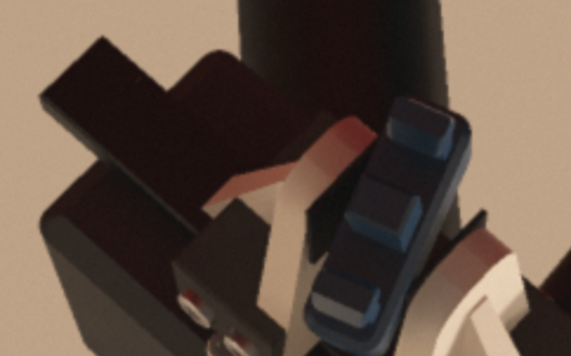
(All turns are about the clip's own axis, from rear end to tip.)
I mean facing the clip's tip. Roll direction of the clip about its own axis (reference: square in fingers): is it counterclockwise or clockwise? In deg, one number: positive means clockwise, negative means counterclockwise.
-17
